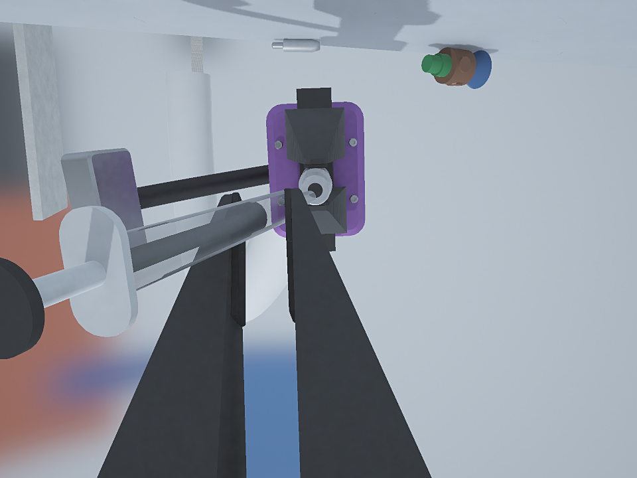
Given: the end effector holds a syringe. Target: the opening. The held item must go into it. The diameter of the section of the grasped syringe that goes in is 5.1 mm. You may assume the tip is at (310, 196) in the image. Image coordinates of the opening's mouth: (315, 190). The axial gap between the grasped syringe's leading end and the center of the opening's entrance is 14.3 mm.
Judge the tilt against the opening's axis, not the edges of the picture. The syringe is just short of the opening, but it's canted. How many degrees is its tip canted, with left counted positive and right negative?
-16°
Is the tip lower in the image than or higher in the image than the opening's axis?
Lower
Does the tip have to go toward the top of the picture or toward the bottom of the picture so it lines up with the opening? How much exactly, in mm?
Up, 0.8 mm
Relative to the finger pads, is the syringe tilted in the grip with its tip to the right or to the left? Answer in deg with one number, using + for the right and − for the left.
16
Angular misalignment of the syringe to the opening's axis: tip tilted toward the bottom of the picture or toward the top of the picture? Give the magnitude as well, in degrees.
0 degrees
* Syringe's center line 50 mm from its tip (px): (250, 218)
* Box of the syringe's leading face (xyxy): [304, 190, 315, 202]
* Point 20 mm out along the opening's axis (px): (315, 196)
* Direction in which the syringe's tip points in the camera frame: [0.27, -0.19, 0.94]
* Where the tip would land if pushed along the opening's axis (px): (310, 192)
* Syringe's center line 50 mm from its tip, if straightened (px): (307, 220)
